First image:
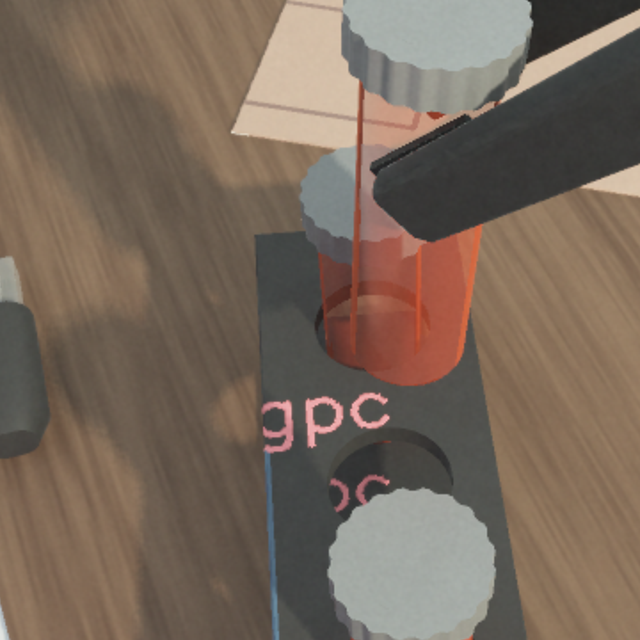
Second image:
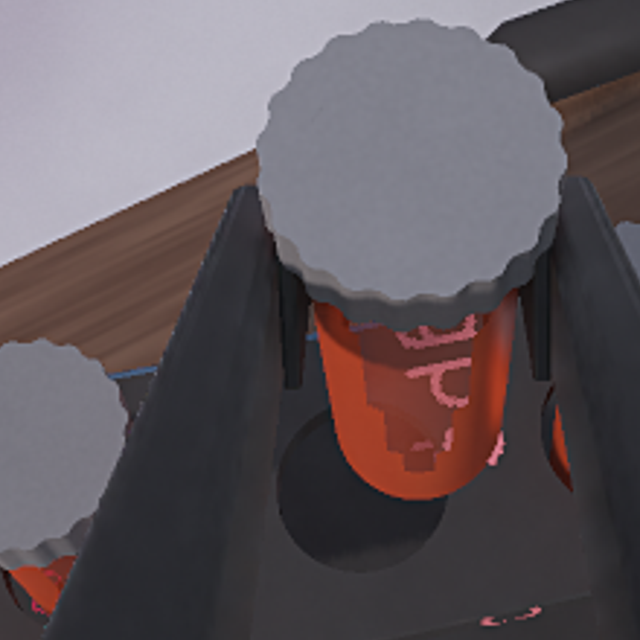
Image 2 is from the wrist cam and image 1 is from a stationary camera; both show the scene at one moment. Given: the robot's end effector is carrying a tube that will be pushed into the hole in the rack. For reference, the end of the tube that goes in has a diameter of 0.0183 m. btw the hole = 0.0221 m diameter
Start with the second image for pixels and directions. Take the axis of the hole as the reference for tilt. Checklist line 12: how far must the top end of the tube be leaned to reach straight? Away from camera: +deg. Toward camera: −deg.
3°
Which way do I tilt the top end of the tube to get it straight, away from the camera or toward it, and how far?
Away from the camera, 3 degrees
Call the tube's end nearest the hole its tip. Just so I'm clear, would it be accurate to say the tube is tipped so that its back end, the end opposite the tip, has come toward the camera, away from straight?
Yes
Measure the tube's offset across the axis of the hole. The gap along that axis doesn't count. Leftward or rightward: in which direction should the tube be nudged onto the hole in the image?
Leftward
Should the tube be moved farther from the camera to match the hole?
Yes
